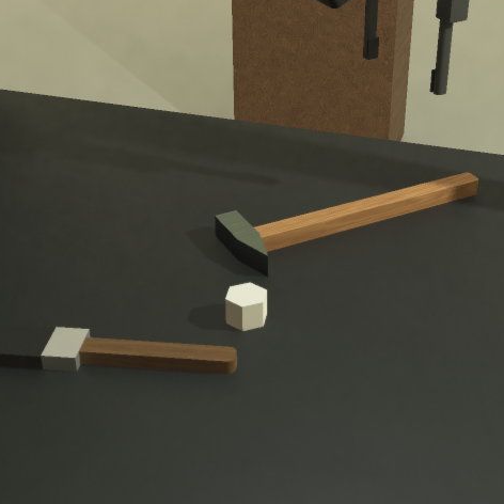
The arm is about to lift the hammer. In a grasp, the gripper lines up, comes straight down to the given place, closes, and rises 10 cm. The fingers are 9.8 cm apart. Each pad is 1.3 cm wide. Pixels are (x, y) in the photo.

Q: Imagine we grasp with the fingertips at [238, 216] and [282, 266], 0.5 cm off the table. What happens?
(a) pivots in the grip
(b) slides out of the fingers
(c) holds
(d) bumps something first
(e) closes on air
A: c
